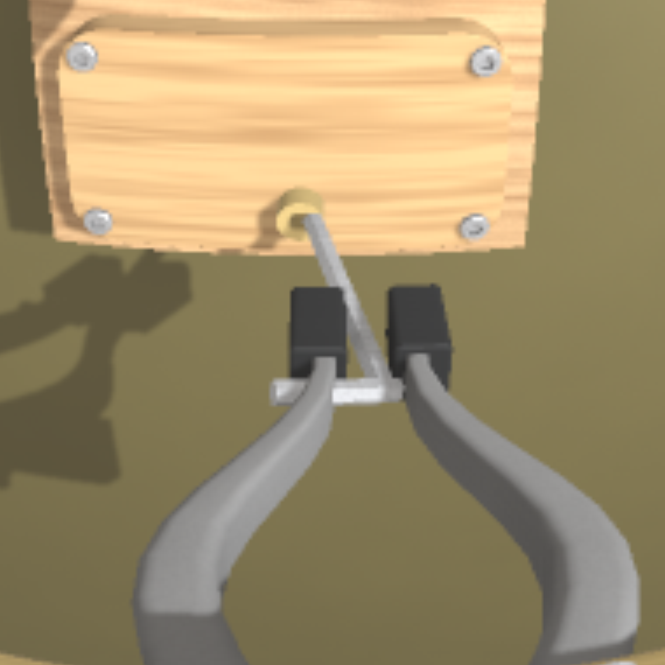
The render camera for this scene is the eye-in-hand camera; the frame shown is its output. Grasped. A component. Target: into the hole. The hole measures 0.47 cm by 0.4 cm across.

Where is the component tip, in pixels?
(312, 220)

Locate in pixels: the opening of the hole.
(300, 222)

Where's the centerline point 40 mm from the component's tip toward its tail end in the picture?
(372, 361)

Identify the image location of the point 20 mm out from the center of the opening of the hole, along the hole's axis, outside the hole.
(297, 284)

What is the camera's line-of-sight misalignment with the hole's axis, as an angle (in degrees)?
34°

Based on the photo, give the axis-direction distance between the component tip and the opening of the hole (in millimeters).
2.1 mm

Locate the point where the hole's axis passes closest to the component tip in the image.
(300, 228)

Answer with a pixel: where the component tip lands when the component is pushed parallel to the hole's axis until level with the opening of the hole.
(313, 214)

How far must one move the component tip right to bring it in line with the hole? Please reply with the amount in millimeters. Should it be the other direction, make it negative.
-2.3

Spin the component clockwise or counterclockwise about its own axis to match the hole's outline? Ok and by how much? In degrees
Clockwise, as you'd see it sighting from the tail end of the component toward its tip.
Unclear from this view: probably between 10° clockwise and 37° counterclockwise. I'd look again from closer, or from another side.

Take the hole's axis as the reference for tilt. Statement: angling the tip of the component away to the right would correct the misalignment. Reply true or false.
true

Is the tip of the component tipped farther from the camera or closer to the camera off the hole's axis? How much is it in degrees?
closer, 2°

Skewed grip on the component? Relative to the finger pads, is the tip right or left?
left

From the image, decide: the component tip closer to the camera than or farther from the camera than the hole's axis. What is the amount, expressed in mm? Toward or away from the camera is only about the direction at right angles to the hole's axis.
closer, 2.0 mm

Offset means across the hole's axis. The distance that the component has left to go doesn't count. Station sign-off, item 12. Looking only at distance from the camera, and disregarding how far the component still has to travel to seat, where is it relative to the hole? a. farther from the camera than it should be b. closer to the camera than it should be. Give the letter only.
b
